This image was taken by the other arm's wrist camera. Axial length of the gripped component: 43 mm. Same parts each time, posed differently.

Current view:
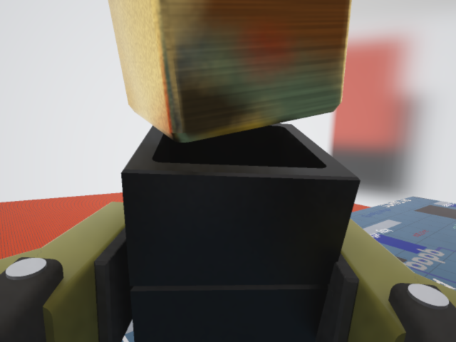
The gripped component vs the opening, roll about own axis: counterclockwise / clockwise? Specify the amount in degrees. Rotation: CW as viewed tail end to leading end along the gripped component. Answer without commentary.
counterclockwise, 24 degrees
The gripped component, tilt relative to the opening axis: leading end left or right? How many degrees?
right, 7 degrees
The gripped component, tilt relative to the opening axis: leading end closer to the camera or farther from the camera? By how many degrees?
farther, 1 degree
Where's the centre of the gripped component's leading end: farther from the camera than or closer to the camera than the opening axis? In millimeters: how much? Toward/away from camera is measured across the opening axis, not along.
closer, 5.0 mm
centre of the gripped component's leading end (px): (224,110)
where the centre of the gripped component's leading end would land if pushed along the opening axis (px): (222,145)

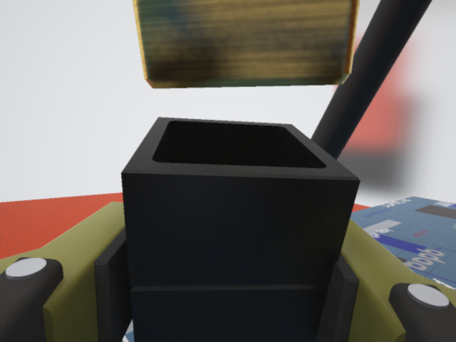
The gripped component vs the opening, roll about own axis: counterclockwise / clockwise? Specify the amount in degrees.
clockwise, 15 degrees
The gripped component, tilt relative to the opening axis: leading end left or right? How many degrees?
right, 6 degrees
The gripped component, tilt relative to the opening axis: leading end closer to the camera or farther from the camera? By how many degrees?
farther, 1 degree
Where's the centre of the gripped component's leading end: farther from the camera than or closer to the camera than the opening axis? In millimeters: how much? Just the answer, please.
closer, 2.3 mm
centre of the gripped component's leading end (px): (250,77)
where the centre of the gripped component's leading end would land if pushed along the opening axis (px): (244,143)

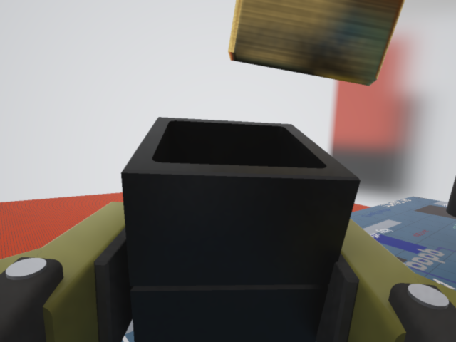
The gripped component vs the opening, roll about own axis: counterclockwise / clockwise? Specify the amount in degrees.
clockwise, 8 degrees
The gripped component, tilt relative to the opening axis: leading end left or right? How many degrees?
left, 5 degrees
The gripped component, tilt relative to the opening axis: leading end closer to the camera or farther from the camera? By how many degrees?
closer, 1 degree
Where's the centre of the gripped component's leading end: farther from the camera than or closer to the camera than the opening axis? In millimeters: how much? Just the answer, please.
farther, 15.2 mm
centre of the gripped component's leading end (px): (290,70)
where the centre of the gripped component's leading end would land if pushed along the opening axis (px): (281,128)

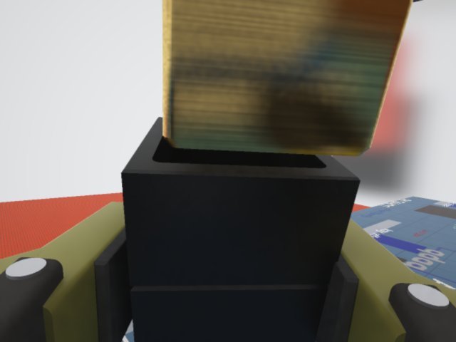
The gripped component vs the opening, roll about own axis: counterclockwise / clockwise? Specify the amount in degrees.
counterclockwise, 1 degree
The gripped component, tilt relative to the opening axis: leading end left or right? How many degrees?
left, 1 degree
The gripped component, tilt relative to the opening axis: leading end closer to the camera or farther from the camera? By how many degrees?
0 degrees
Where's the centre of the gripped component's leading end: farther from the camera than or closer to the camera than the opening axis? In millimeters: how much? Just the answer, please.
closer, 6.5 mm
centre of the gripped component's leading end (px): (252,127)
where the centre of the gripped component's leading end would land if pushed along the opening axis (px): (249,150)

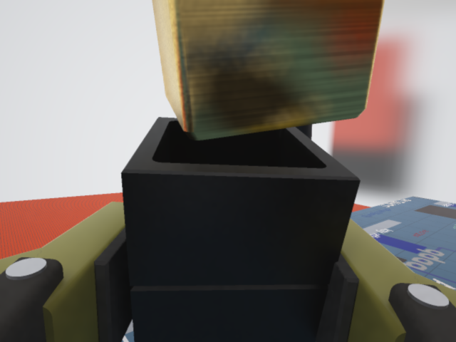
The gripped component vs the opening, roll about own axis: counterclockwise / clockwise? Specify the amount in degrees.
counterclockwise, 12 degrees
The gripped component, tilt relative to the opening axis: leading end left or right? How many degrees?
right, 6 degrees
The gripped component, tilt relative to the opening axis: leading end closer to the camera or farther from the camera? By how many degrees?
farther, 4 degrees
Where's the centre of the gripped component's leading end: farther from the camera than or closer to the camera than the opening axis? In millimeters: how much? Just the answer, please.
closer, 2.7 mm
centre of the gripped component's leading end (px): (250,107)
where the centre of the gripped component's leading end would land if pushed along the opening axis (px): (246,144)

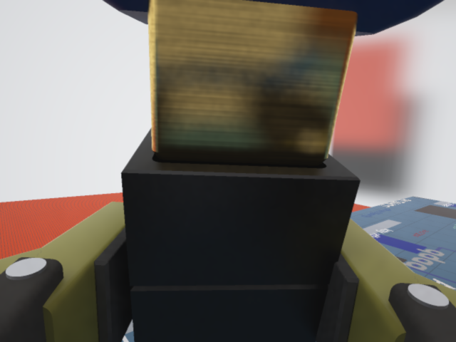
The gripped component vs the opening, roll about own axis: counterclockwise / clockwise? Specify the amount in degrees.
0 degrees
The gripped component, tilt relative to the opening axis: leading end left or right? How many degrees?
0 degrees
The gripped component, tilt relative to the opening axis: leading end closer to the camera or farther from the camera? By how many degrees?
0 degrees
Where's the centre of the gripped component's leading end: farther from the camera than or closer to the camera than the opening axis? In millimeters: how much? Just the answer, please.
closer, 0.1 mm
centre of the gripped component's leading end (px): (233,138)
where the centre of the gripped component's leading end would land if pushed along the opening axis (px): (233,139)

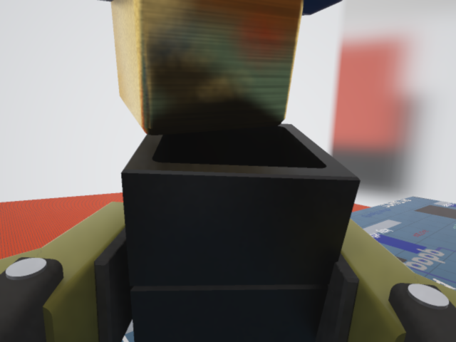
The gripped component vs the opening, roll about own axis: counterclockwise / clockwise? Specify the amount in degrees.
counterclockwise, 22 degrees
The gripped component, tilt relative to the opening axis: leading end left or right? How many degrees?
0 degrees
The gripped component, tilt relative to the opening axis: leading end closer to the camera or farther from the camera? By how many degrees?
farther, 3 degrees
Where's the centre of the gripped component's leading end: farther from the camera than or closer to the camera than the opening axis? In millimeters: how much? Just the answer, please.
farther, 7.2 mm
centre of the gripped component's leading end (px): (196,112)
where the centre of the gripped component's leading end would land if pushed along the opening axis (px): (195,128)

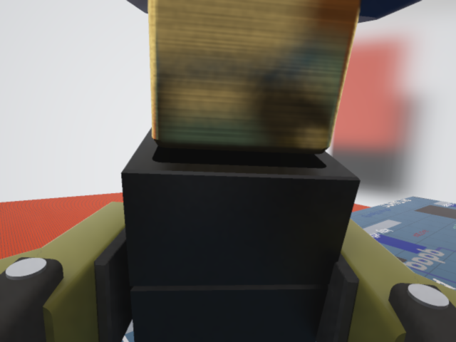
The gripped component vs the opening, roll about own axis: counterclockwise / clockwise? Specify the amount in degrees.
0 degrees
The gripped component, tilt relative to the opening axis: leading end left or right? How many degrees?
0 degrees
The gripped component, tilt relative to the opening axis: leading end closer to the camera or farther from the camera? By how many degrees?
0 degrees
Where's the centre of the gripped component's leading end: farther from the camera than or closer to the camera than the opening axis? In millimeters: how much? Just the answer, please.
0.0 mm
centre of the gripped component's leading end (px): (234,129)
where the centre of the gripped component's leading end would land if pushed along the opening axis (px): (233,139)
